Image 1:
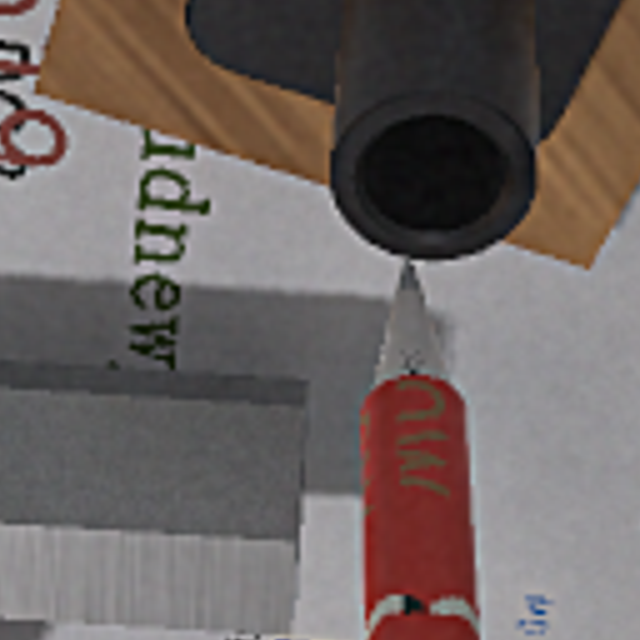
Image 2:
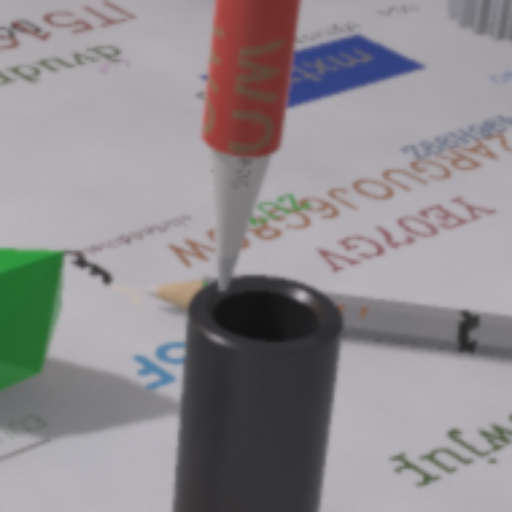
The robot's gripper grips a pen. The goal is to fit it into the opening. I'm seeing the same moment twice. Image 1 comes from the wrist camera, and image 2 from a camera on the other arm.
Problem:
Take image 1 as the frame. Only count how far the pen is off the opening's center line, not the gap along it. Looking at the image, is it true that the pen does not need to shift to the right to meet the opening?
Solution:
No
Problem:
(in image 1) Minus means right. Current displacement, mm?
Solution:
2.0 mm
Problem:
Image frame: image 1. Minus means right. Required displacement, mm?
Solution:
-2.0 mm
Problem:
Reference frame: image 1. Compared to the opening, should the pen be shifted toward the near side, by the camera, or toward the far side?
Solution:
Toward the near side, 6.1 mm.
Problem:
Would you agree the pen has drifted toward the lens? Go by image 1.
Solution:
No
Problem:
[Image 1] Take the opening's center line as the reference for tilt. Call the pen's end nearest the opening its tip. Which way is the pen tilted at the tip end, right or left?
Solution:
Left
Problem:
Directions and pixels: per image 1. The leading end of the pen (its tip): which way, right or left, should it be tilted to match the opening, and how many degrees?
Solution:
Right, 2.9°
